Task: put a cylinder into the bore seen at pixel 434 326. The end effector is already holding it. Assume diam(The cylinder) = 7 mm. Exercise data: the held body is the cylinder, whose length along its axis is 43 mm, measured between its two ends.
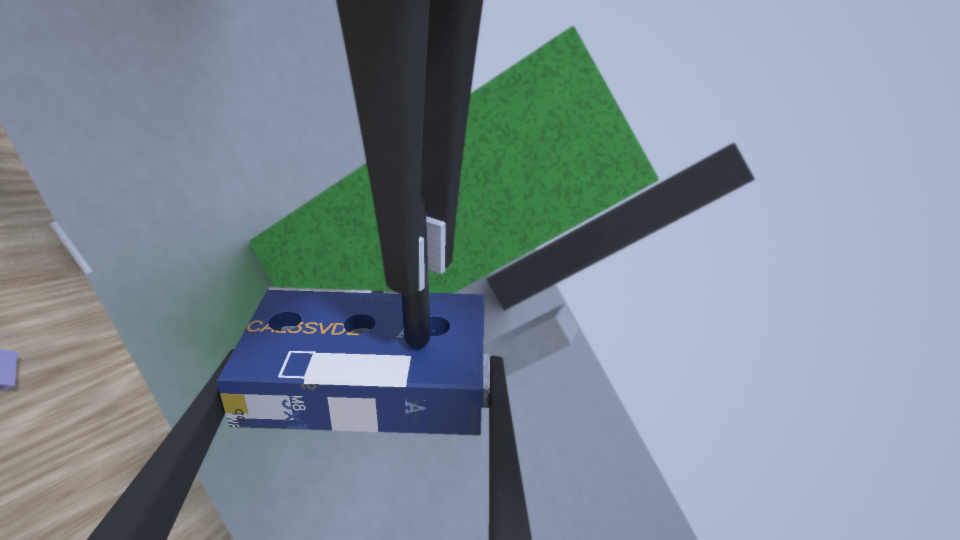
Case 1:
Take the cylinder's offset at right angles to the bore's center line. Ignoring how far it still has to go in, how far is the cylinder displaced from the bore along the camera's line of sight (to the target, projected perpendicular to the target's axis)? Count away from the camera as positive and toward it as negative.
-8.3 mm
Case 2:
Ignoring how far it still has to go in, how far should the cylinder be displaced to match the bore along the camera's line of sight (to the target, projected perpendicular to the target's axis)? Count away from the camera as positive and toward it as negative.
+8.3 mm
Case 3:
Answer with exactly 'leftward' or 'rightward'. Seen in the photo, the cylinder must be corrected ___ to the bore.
rightward
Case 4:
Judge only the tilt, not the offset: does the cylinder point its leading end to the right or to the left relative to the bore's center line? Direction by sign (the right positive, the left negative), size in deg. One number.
+1
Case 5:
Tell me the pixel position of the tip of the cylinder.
(417, 345)
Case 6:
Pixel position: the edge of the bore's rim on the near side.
(434, 336)
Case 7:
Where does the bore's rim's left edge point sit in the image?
(418, 326)
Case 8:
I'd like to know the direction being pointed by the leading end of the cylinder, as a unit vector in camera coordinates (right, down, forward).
[-0.02, 0.85, 0.53]
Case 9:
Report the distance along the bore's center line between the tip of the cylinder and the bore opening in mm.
0.2 mm
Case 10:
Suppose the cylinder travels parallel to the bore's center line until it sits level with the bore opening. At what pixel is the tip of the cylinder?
(417, 345)
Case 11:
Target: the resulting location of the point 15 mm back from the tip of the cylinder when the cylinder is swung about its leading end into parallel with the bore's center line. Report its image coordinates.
(416, 299)
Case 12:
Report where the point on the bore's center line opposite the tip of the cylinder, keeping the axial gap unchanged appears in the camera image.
(434, 325)
